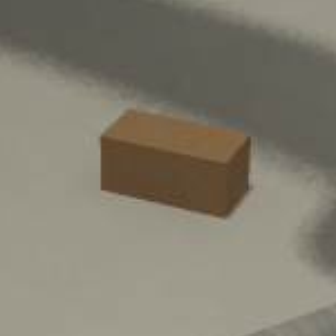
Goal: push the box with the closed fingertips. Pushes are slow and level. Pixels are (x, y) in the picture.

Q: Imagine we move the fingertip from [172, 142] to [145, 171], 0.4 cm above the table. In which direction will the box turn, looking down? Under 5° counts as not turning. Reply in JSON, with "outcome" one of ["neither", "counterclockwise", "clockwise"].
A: {"outcome": "counterclockwise"}
